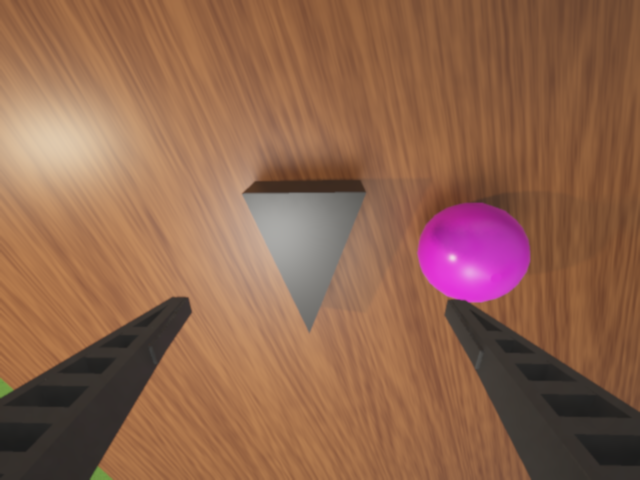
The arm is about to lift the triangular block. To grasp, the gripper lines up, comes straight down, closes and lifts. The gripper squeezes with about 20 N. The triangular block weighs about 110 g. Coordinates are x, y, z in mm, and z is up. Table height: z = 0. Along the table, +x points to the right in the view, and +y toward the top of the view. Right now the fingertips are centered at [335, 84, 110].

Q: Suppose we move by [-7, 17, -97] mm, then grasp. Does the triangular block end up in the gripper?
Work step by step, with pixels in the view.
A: Open fingertips: [240, 190] and [382, 190]
Their height above the table: 13 mm
Way in: clear.
The fingers overlap it by 20 mm from their tips.
Width at the pads: 71 mm
Once gripped, the pads press on it about 10° from head-on.
Weight: about 110 g
Center of mass: [307, 237], 33 mm horizontally from the middle of where it's gripped
The pads can hold that.
Answer: Yes.
